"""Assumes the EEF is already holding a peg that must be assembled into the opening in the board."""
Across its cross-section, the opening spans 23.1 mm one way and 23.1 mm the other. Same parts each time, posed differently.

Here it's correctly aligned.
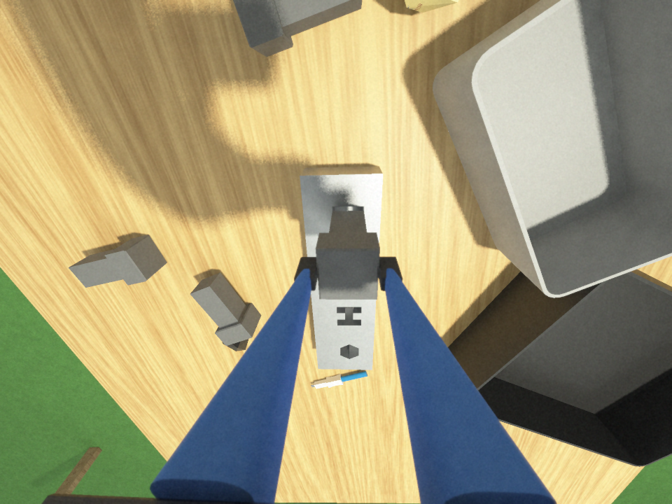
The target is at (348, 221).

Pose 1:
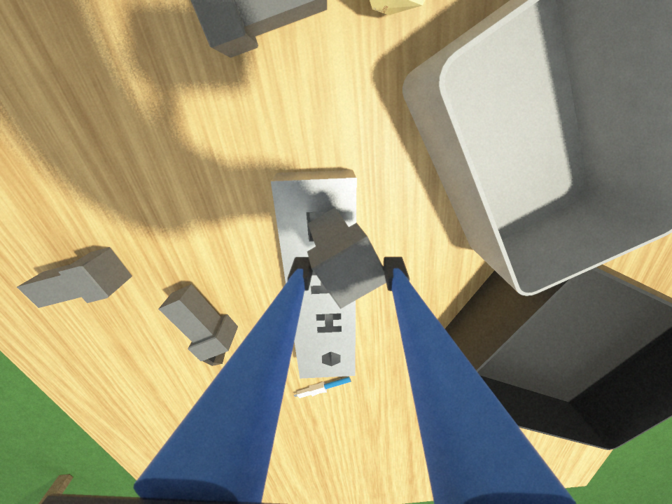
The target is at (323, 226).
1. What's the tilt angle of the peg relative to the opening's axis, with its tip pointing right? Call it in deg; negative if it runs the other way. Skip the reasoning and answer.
-10

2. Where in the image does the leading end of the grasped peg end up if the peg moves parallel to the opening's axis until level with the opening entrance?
(328, 226)

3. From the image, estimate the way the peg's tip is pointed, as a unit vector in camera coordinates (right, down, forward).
[-0.22, -0.45, 0.87]

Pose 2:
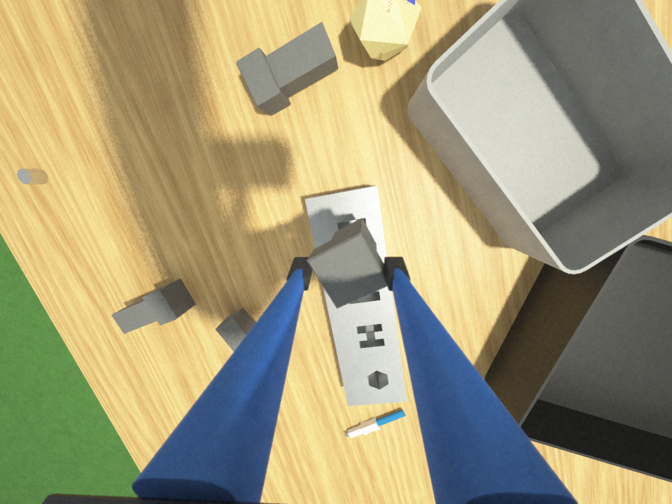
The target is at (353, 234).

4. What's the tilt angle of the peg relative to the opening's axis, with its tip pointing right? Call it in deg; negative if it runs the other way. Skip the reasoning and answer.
3

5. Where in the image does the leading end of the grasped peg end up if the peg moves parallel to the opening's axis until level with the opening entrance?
(356, 232)

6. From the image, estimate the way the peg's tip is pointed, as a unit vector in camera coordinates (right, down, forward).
[0.13, -0.32, 0.94]

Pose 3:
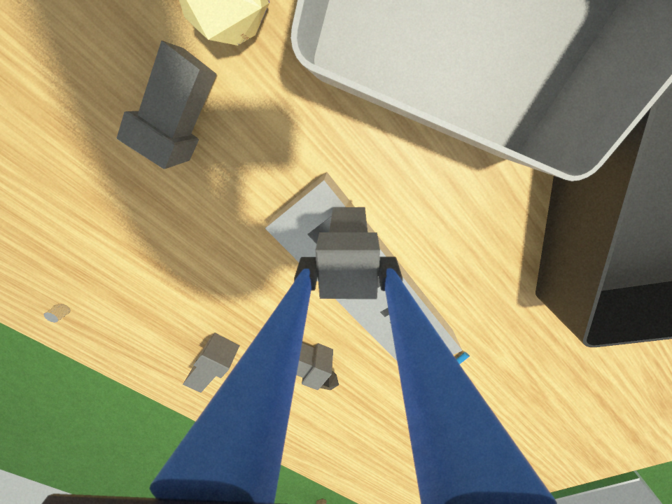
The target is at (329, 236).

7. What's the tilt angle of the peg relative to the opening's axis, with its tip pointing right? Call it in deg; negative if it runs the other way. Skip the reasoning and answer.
0

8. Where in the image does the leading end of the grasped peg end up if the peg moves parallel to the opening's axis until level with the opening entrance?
(349, 221)

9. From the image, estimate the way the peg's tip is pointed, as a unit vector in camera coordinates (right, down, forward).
[0.05, -0.53, 0.85]

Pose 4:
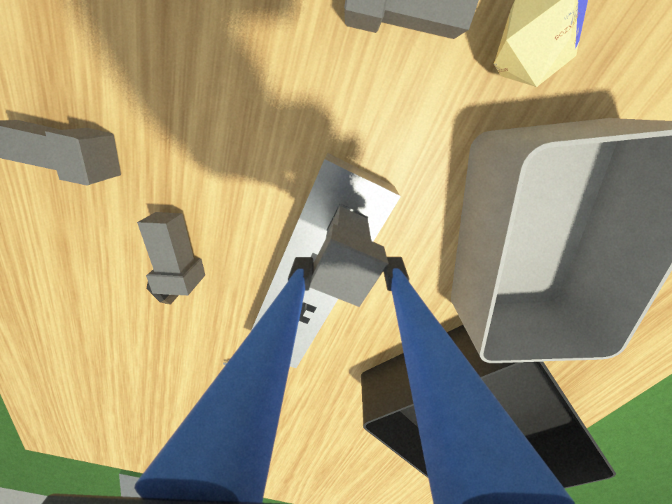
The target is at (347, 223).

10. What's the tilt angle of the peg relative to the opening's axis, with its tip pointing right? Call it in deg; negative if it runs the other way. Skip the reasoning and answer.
0

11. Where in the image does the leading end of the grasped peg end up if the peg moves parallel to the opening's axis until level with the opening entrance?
(347, 224)

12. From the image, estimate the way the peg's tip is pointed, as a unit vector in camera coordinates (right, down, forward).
[0.04, -0.48, 0.87]

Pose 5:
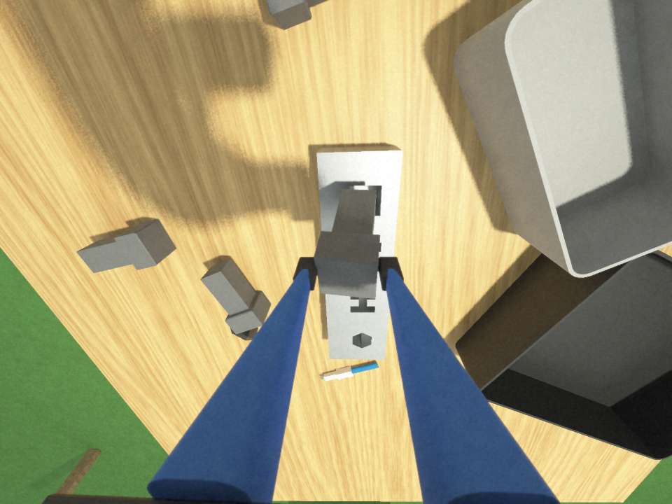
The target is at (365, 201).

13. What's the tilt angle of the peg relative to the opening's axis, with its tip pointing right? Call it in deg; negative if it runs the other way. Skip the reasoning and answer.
10

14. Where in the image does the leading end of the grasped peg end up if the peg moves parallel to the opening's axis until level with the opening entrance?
(358, 197)

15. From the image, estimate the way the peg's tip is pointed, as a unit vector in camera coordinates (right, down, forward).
[0.16, -0.73, 0.66]
